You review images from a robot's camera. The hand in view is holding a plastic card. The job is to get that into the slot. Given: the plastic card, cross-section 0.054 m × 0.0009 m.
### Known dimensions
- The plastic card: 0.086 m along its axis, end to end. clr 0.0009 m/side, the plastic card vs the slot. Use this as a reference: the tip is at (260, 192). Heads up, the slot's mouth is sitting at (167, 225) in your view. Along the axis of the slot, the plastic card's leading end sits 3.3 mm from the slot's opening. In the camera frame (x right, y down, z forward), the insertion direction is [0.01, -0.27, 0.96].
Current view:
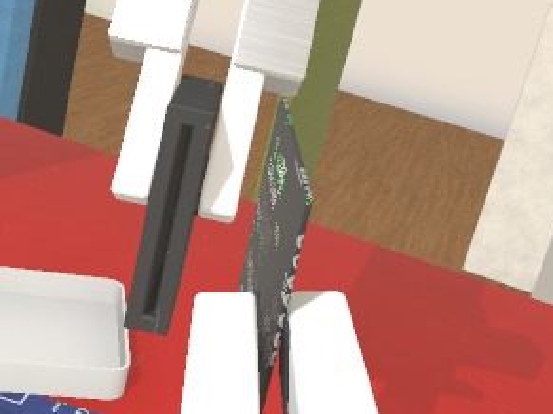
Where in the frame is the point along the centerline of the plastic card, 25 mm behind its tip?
(263, 225)

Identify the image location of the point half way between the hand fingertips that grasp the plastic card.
(269, 331)

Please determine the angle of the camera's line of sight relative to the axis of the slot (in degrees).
23.3

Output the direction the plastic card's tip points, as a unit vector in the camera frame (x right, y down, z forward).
[-0.04, -0.23, 0.97]

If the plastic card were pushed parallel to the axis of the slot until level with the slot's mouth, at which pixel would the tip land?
(261, 187)

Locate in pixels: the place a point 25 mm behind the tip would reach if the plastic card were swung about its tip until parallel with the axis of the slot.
(258, 229)

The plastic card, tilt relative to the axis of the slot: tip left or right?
Left

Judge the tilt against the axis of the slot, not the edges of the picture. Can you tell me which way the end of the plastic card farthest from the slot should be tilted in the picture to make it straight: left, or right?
Left

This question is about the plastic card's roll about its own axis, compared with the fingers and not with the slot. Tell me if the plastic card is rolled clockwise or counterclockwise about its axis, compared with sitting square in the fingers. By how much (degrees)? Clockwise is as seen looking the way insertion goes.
11.3 degrees clockwise

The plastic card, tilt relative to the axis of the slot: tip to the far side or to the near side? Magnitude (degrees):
2.7 degrees to the far side

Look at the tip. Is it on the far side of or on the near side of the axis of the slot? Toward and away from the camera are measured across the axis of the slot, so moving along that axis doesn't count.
Near side

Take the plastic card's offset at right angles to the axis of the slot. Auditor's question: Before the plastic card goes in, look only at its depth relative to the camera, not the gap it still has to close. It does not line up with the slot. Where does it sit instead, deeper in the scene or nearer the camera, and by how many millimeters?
Nearer the camera, 15.6 mm
